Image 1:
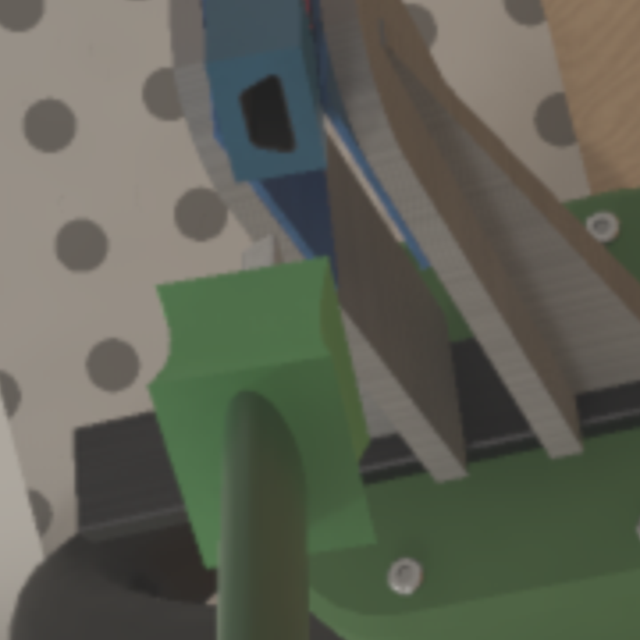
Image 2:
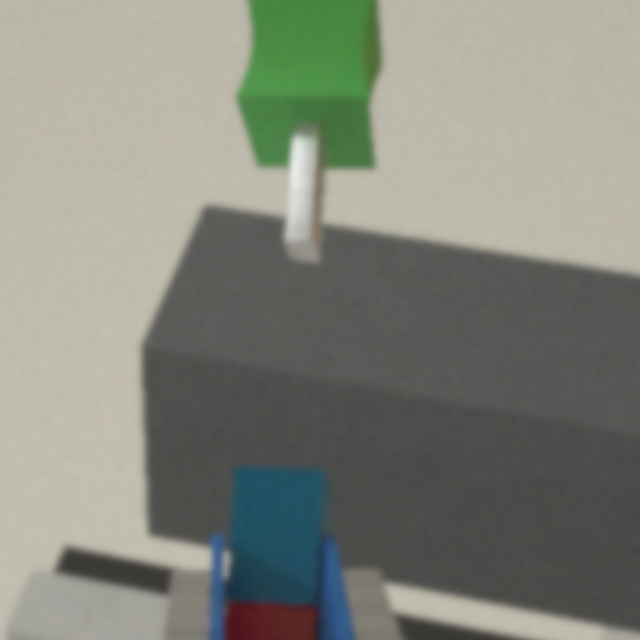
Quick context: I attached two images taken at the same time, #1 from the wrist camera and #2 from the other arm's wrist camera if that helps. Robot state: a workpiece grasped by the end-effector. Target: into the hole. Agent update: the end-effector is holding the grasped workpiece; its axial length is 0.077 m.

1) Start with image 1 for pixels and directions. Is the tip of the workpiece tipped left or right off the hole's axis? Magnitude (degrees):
0.0°
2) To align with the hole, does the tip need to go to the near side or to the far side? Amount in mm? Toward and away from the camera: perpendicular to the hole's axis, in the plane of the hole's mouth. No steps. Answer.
0.0 mm
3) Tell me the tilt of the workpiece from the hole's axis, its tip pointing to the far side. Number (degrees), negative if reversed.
0.4
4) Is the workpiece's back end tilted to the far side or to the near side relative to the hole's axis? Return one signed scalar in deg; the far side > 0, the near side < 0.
-0.4
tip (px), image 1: [266, 271]
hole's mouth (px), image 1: [266, 116]
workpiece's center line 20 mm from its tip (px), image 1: [265, 445]
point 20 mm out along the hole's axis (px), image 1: [266, 255]
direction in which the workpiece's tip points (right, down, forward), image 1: [0.00, -0.64, 0.77]
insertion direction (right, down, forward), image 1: [0.00, -0.65, 0.76]
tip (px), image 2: [301, 251]
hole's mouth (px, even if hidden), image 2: [286, 478]
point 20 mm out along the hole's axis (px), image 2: [299, 271]
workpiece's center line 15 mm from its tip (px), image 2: [312, 98]
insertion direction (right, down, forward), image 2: [-0.07, 1.00, -0.04]
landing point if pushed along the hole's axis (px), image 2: [286, 478]
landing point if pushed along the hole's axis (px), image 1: [267, 116]
